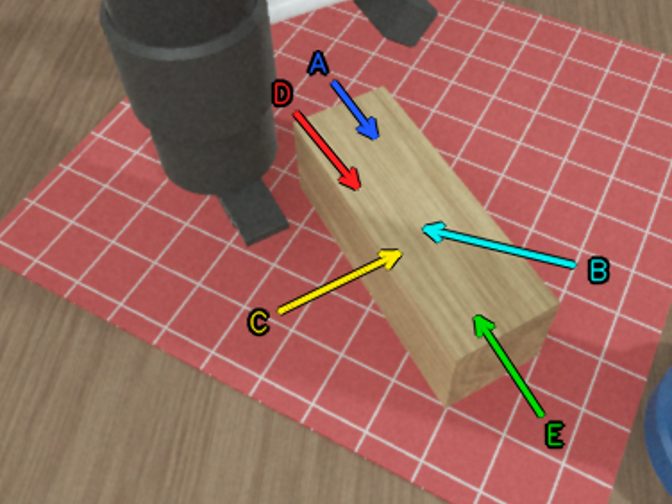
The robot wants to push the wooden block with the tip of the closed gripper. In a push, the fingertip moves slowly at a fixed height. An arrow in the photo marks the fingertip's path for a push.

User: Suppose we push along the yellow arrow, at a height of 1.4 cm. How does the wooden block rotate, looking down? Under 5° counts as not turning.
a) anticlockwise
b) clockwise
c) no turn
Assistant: c
